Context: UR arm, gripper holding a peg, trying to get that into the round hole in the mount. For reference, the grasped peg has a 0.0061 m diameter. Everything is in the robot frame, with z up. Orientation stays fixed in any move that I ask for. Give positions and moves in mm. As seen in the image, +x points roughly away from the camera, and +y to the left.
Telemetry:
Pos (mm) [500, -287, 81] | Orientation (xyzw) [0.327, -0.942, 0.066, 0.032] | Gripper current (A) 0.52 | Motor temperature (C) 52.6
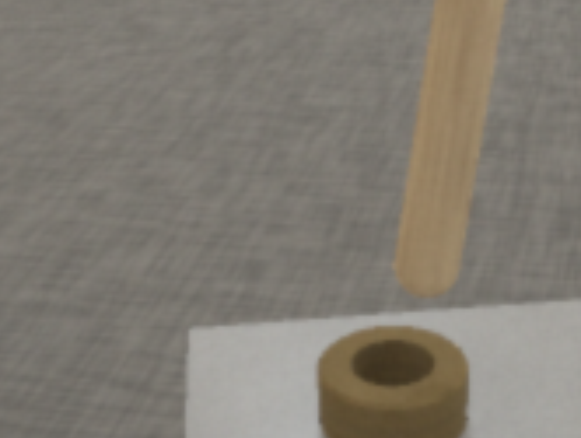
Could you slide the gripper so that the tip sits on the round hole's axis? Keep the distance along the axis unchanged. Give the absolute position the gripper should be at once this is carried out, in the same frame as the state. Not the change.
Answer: [498, -284, 81]
